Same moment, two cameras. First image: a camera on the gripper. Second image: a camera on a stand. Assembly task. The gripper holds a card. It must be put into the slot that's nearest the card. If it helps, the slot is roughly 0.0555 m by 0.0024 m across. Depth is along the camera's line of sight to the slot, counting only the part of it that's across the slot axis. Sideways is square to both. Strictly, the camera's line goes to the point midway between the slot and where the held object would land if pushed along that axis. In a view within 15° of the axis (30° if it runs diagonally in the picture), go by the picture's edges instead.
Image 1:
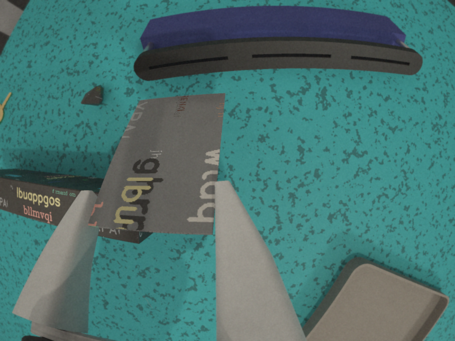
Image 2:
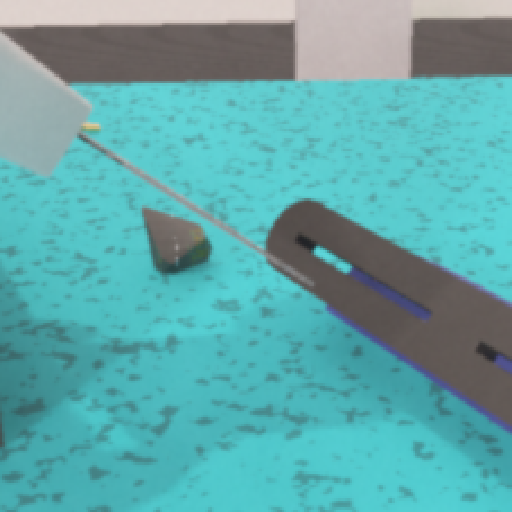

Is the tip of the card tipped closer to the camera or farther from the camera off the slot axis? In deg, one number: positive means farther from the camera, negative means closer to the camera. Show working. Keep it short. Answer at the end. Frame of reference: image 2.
If it were straight, the card would be seen about 53° from end-on
It's seen about 56° from end-on
Its tail end leans 56 - 53 = 3° farther from the camera, so its tip points closer to the camera
Answer: -3
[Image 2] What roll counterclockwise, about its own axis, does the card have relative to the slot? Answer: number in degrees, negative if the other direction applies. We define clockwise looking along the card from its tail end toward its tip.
0
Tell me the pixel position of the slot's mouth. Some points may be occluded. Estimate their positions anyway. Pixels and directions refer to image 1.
[187, 62]
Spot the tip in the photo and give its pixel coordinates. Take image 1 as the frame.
[180, 96]
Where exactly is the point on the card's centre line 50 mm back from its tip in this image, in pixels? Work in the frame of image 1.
[161, 159]
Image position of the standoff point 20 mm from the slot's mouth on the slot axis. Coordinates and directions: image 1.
[183, 76]
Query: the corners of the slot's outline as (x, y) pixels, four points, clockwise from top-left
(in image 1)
[148, 67], [227, 56], [227, 59], [149, 69]
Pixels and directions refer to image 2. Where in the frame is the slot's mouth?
[357, 274]
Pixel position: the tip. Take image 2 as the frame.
[253, 245]
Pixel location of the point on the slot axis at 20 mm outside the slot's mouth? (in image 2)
[304, 238]
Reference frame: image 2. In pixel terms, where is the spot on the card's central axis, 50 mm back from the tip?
[83, 136]
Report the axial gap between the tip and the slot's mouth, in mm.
30.4 mm
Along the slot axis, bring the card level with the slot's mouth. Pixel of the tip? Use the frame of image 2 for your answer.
[336, 298]
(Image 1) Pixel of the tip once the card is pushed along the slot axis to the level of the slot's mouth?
[186, 72]
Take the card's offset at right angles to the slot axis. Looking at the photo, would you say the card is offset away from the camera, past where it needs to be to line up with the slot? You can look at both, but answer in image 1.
Yes
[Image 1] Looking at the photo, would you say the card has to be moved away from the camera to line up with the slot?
No
